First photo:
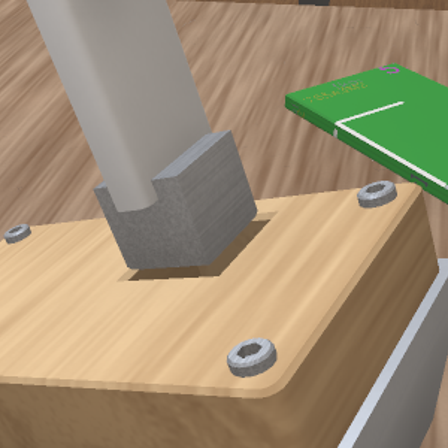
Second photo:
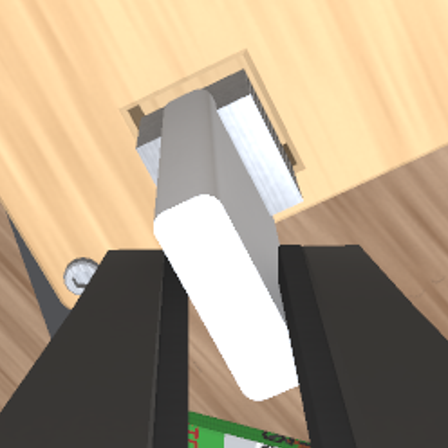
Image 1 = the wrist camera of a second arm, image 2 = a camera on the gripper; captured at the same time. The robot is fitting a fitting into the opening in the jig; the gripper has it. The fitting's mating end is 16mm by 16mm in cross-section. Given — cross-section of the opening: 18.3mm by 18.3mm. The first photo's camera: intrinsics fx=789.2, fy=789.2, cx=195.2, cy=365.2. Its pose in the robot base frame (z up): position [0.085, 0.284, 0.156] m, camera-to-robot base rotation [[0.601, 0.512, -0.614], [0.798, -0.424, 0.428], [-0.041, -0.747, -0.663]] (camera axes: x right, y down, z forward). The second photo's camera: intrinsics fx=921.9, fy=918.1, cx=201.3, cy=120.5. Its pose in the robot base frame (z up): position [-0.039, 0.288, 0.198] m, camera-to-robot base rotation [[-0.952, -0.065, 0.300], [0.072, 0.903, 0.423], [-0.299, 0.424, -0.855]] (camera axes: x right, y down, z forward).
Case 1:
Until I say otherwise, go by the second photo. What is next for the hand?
It's lined up and straight, so guide it straight in.
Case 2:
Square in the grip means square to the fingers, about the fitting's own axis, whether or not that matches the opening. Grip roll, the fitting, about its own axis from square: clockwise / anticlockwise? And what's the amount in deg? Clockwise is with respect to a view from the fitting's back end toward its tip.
25° anticlockwise
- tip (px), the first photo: [194, 243]
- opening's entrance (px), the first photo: [197, 246]
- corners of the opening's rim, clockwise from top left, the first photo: [122, 278], [181, 223], [271, 214], [216, 273]
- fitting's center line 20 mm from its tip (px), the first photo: [148, 123]
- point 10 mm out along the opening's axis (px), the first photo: [175, 188]
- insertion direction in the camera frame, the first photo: [0.34, 0.81, 0.49]
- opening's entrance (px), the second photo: [213, 139]
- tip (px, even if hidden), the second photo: [217, 140]
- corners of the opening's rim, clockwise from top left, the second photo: [126, 111], [243, 55], [297, 166], [184, 218]
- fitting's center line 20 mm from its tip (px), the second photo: [222, 191]
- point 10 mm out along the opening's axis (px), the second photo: [214, 163]
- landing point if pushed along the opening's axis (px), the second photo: [217, 138]
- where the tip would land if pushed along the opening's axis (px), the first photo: [195, 245]
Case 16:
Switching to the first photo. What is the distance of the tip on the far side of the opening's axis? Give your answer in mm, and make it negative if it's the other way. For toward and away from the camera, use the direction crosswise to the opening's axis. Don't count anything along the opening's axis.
0
